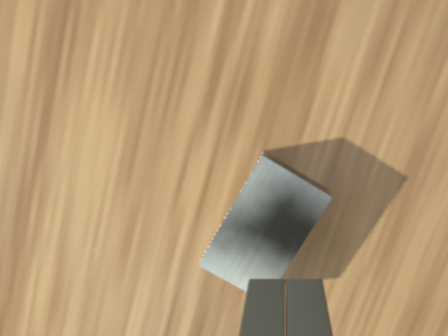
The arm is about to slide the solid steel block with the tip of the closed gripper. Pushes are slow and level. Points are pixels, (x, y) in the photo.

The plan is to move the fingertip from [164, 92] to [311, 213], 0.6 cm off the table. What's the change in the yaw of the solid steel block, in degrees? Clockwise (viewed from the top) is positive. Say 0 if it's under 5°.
66
